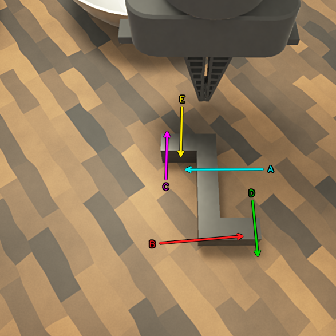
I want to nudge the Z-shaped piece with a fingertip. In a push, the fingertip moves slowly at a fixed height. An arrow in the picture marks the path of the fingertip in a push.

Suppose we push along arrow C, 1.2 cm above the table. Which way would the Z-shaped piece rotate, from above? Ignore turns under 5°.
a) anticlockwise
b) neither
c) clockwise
c

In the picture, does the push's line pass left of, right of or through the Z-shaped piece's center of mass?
Left of it

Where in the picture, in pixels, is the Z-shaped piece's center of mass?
(207, 187)

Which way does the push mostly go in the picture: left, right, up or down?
up
